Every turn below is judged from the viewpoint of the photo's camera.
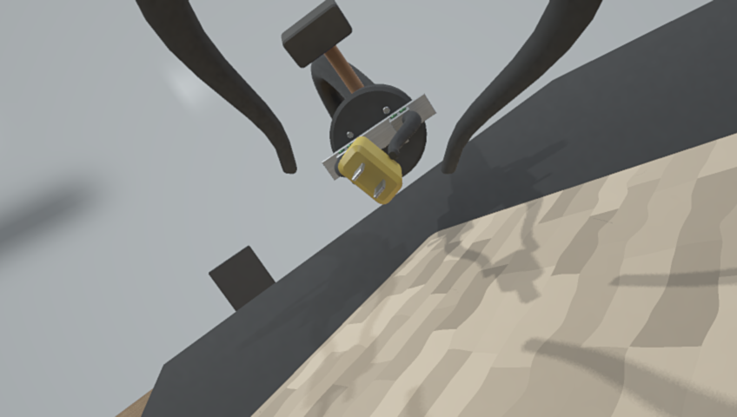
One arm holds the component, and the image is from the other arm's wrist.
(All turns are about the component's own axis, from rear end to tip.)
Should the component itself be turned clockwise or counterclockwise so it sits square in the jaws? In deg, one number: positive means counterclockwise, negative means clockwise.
-16.7
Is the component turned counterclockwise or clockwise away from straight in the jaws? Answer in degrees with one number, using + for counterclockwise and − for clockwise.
16.7
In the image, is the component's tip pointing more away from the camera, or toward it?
toward
